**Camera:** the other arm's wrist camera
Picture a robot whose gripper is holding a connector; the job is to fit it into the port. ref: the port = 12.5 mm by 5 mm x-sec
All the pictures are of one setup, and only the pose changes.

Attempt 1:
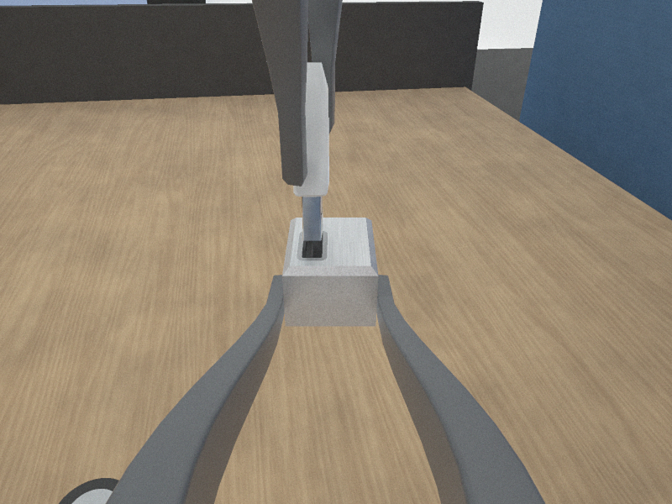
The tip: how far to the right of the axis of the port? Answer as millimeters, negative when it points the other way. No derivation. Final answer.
0.2
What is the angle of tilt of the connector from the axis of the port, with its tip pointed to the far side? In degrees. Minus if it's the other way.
-12
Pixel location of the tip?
[313, 234]
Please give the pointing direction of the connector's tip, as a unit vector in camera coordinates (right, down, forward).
[0.01, 0.94, 0.33]

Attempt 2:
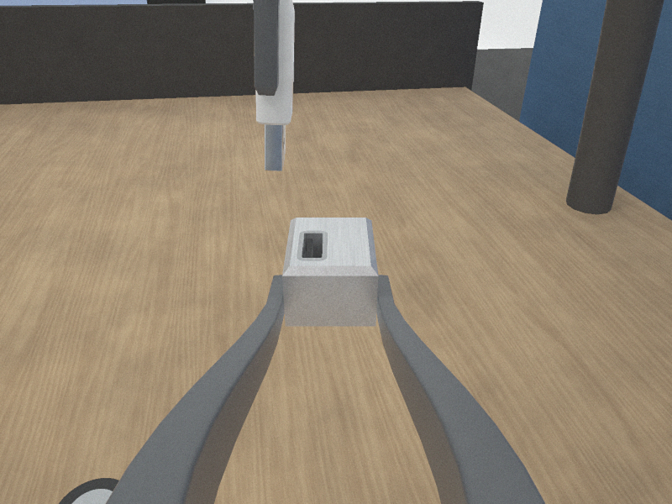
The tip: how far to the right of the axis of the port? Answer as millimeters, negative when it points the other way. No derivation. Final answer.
-8.7
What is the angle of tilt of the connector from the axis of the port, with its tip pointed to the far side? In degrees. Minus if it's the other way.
-5
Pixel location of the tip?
[274, 164]
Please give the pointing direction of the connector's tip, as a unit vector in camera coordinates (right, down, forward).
[-0.06, 0.90, 0.43]

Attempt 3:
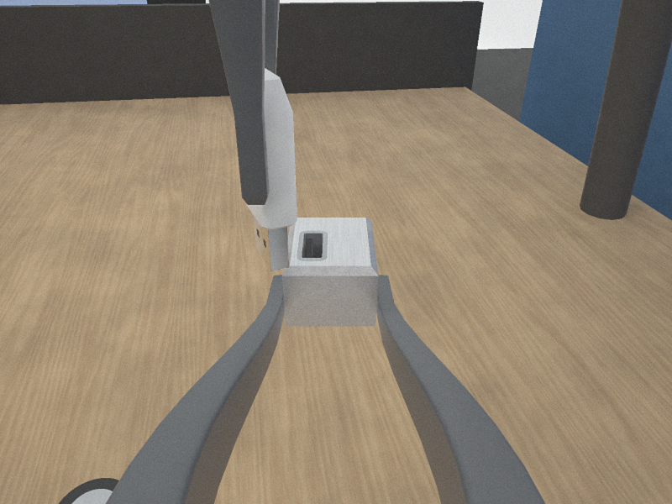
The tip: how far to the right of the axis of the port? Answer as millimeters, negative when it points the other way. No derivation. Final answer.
-10.0
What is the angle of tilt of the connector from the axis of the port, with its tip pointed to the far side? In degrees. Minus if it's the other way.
-1
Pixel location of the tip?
[272, 257]
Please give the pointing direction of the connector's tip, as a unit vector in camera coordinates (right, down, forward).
[0.00, 0.87, 0.50]

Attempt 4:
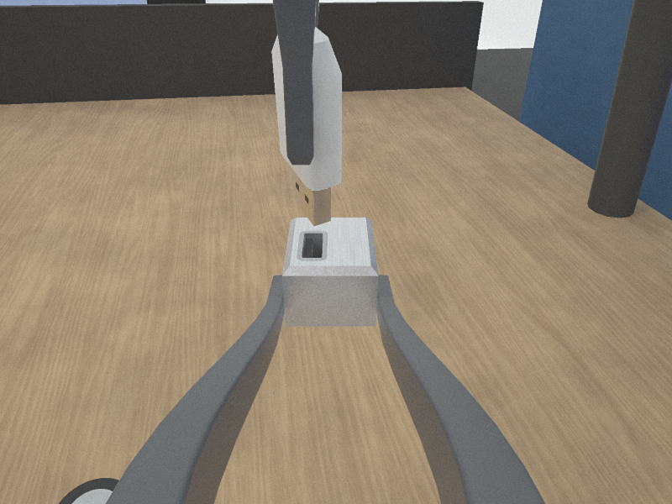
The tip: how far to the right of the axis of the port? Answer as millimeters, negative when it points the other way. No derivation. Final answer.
0.0
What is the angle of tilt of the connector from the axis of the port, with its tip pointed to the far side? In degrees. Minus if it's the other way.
12
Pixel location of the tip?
[311, 209]
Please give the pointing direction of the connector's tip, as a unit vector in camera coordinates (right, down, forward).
[0.00, 0.73, 0.69]

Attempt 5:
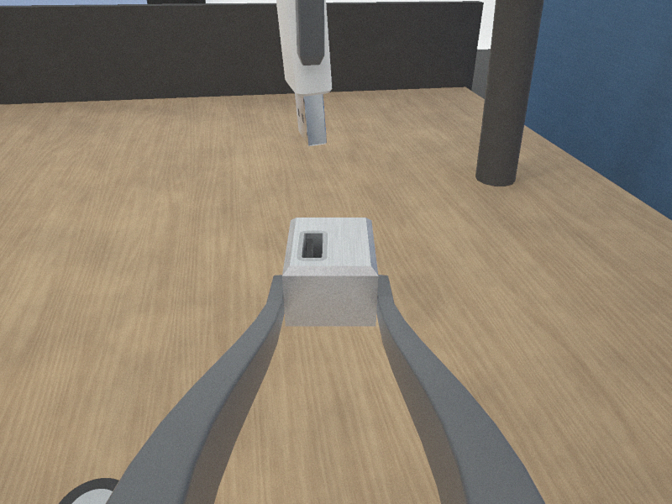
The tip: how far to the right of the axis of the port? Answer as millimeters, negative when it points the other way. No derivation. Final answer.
0.6
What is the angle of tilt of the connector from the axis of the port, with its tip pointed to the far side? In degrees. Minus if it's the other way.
-1
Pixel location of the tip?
[312, 137]
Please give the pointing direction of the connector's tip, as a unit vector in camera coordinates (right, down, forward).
[0.07, 0.86, 0.51]

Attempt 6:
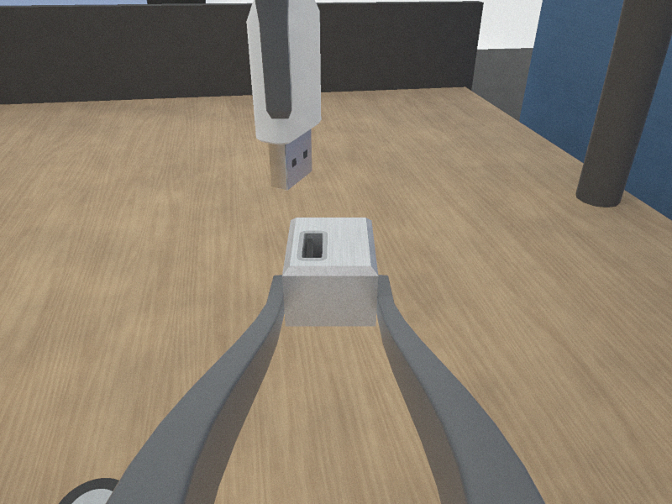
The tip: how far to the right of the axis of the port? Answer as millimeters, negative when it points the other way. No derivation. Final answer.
-4.4
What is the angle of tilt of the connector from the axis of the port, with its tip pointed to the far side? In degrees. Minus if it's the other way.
2
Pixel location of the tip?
[292, 179]
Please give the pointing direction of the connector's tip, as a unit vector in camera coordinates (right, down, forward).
[0.00, 0.84, 0.54]

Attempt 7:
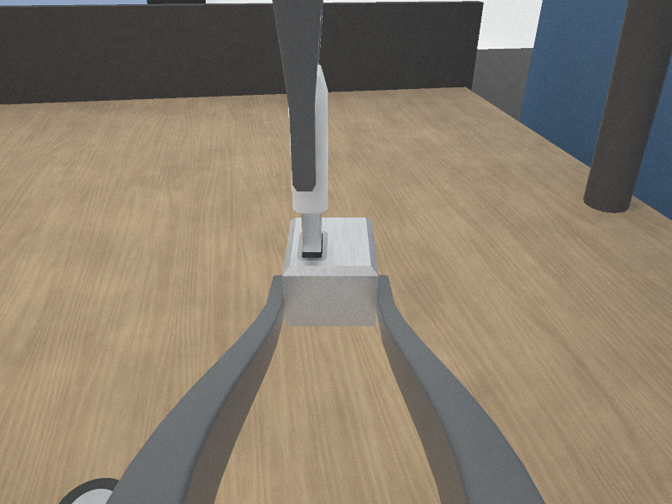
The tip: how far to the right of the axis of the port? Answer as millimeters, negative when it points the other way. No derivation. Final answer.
0.0
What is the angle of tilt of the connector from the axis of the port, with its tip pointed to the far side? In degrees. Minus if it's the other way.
0
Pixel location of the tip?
[312, 240]
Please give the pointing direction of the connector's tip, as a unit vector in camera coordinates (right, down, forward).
[0.00, 0.85, 0.52]

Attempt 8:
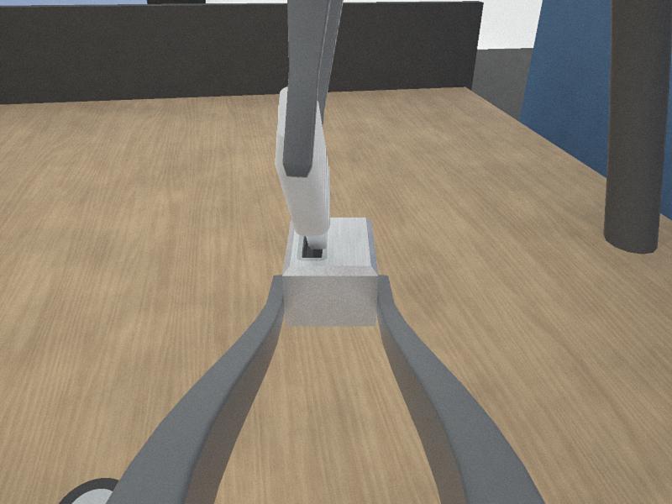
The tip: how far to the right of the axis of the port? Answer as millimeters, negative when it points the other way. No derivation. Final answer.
1.6
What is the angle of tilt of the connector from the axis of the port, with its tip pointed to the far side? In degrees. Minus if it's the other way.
30
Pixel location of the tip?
[318, 228]
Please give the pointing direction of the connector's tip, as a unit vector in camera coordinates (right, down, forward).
[0.09, 0.47, 0.88]
